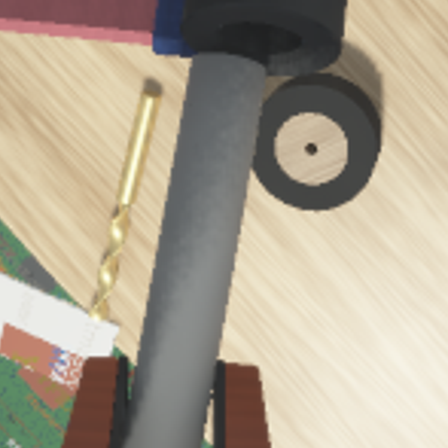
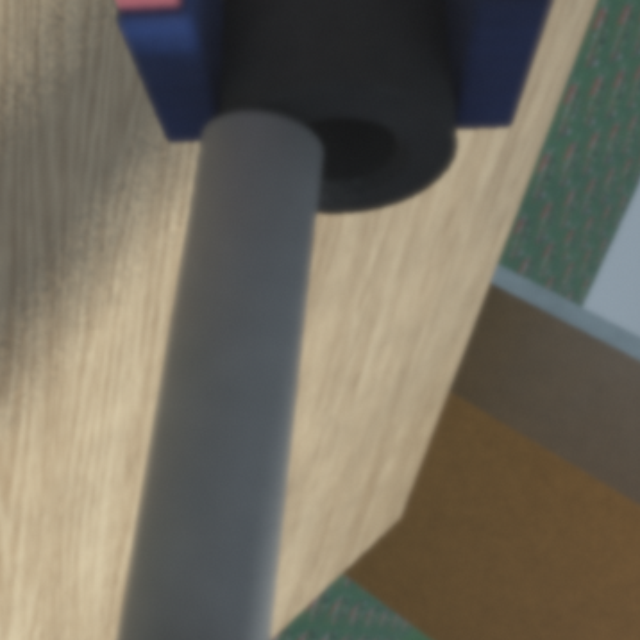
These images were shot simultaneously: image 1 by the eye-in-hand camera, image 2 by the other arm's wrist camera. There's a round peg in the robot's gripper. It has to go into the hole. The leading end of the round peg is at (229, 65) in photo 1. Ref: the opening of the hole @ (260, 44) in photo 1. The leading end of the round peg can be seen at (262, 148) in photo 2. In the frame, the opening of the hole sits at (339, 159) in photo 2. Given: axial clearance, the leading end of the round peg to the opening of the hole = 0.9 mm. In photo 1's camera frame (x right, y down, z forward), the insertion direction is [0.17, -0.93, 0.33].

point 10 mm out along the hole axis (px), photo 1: (249, 115)
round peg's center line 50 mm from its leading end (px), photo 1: (163, 434)
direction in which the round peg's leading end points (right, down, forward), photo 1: [0.18, -0.96, 0.22]
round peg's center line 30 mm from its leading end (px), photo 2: (213, 497)
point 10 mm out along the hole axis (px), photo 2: (342, 260)
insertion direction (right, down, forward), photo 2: [-0.02, -0.94, 0.35]
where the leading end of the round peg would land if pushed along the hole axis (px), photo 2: (262, 139)
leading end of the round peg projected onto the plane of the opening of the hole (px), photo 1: (230, 59)
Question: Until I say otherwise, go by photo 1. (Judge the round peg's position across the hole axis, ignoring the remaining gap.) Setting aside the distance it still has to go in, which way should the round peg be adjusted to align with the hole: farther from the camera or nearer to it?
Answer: Nearer
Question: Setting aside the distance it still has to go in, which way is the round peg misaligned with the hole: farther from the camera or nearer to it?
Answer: Farther
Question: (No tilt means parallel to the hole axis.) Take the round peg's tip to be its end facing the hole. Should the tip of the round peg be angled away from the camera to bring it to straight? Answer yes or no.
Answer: yes
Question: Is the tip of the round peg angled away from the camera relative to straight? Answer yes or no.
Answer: no
